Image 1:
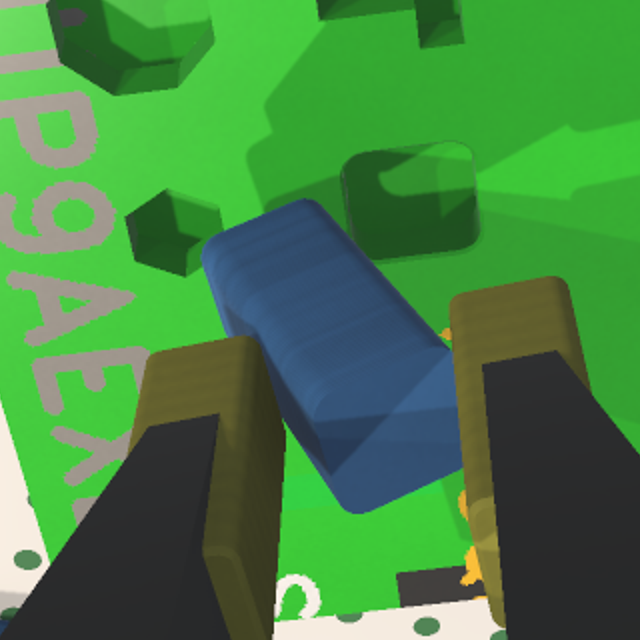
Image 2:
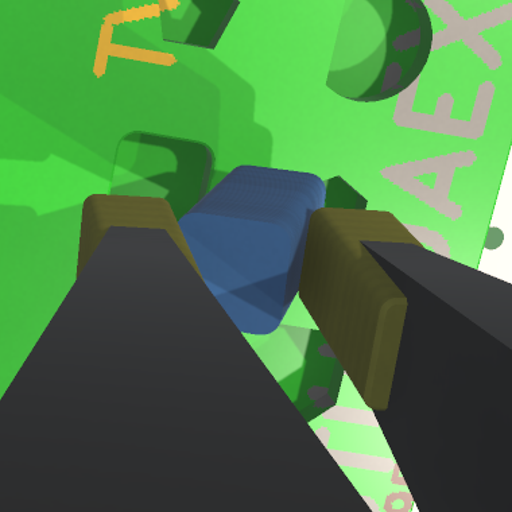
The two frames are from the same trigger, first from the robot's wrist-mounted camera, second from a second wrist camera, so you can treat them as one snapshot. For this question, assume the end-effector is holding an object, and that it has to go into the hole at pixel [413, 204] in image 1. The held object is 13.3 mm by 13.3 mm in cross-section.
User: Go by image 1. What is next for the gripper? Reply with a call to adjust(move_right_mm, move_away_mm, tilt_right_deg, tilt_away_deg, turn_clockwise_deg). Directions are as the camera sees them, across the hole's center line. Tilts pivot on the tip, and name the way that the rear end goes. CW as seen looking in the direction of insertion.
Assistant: adjust(14.5, -0.7, -20, 6, 6)
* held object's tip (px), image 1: x=274, y=272
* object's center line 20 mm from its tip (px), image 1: x=349, y=369
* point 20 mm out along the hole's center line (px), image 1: x=429, y=322
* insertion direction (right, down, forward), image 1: [-0.02, -0.55, 0.84]
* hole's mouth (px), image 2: x=159, y=185
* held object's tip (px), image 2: x=272, y=216
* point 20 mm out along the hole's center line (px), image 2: x=178, y=213
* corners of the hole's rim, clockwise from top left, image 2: x=122, y=130, x=216, y=146, x=196, y=238, x=104, y=223
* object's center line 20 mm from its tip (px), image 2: x=245, y=251
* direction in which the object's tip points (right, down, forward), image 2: [0.34, -0.27, 0.90]
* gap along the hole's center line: 9.3 mm
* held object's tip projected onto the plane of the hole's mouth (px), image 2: x=259, y=203
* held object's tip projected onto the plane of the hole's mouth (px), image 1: x=273, y=219
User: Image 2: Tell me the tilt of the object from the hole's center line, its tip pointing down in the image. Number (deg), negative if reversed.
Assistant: -1
